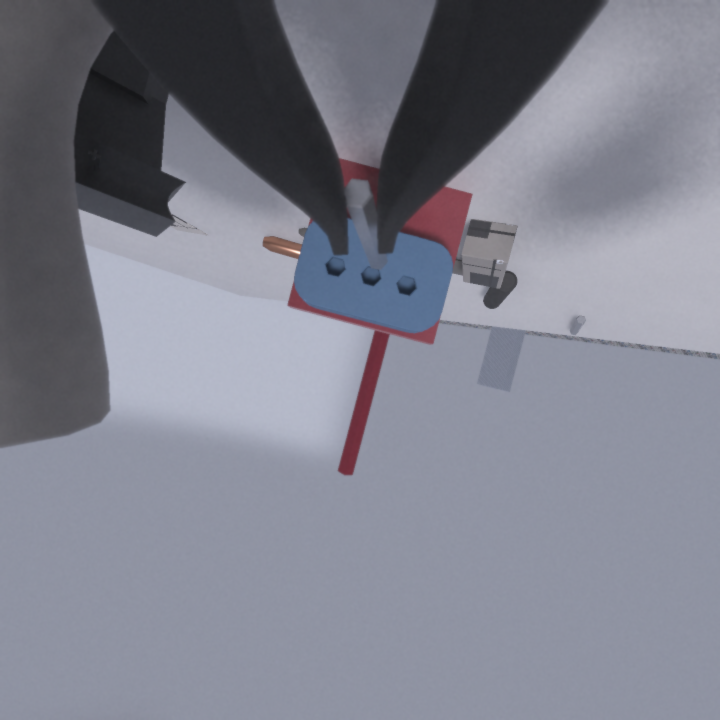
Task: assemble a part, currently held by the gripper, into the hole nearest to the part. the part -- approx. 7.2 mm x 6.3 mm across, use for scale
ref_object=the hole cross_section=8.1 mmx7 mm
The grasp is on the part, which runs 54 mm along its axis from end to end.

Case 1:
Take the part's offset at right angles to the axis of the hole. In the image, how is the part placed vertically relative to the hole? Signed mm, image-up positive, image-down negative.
+3.0 mm
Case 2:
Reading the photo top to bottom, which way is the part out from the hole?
Toward the top
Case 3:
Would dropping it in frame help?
Yes
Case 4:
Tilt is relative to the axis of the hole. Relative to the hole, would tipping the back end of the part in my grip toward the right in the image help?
Yes
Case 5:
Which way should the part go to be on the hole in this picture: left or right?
left
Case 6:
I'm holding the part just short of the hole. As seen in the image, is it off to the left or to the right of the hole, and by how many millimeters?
To the right, 2.0 mm
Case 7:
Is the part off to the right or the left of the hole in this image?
The right
